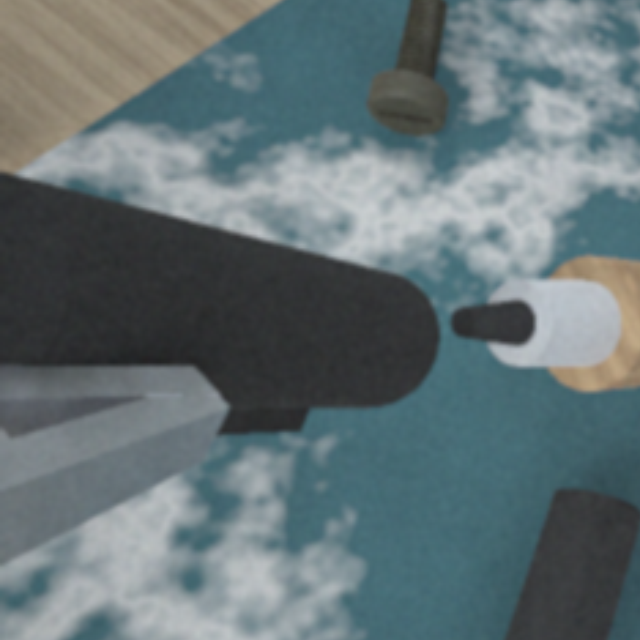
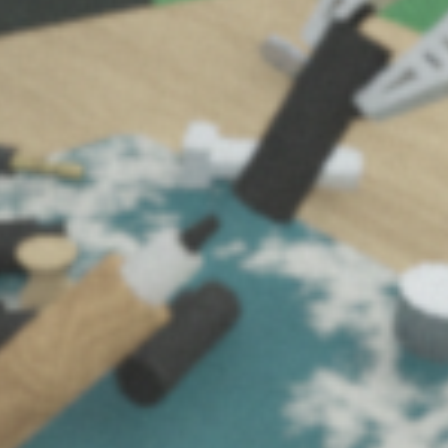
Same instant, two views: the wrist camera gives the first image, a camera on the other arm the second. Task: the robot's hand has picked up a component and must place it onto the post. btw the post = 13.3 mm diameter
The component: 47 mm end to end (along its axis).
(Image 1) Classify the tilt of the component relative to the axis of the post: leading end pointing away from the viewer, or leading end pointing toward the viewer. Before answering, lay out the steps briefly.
If it were straight, the component would be seen about 50° from end-on
It's seen about 32° from end-on
Its tail end leans 50 - 32 = 18° toward the viewer, so its leading end points away from the viewer
Answer: away
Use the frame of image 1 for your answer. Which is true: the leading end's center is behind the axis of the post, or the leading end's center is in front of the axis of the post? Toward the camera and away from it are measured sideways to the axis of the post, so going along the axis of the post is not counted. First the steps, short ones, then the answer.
Image 1: leading end at [374, 339], post at [462, 322]
Image 2: leading end at [259, 207], post at [216, 218]
Let g be the gap along the axis, d the offset away from image 1's camera, and s the offset downward in image 1
s ≈ 2.0 mm
In image 1 it looks 9.7 mm out along the axis: 0.71 g + 0.7 d - 0.01 s = 9.7
In image 2 it looks 4.6 mm across the axis (down is positive): 1.0 d + 0.02 s = 4.6
Solving: g = 9.2 mm, d = 4.6 mm
Answer: behind
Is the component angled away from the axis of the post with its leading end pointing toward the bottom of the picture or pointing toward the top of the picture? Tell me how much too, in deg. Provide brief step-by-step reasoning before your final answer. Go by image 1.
Leading end at [374, 339]
30 mm back along its center line: [165, 313]
If it were straight, that would be at [75, 342]
The difference has a component of 29.1 px toward the top of the picture
At about 11.48 px/mm, that's 29.1 / 11.48 = 2.5 mm
Its tail end leans asin(2.5 / 30) = 5° that way, so its leading end points toward the bottom of the picture
Answer: down, 5°
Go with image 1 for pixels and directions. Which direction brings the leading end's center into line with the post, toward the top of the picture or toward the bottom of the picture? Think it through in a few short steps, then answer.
Leading end at [374, 339], post at [462, 322]
Gap along the axis ≈ 9.1 mm
Pushed straight on, it lands at [435, 338]
Its miss has a component of 15.7 px toward the bottom of the picture
Scale that way ≈ 7.71 px/mm
Offset = 15.7 / 7.71 = 2.0 mm
Answer: up
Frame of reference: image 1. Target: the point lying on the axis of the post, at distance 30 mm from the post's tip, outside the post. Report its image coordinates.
[218, 320]
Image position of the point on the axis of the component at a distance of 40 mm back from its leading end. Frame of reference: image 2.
[348, 60]
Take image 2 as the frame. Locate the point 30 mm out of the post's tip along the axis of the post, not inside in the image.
[315, 134]
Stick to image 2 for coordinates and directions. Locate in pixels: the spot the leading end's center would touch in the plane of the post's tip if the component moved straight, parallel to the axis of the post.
[230, 232]
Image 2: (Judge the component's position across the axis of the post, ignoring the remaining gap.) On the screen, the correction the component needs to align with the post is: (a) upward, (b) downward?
(a) upward
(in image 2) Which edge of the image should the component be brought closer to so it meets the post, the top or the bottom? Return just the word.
top
